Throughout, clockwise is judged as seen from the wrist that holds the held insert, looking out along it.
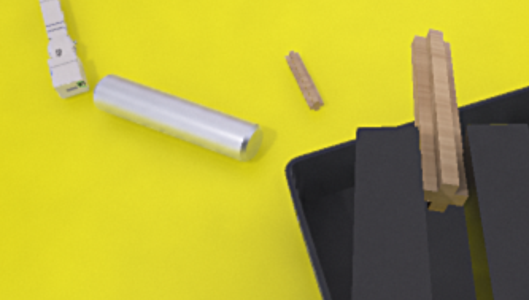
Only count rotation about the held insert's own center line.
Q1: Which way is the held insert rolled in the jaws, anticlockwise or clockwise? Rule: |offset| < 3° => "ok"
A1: clockwise

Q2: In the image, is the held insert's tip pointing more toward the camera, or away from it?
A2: away

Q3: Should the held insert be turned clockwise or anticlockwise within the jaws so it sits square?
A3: anticlockwise
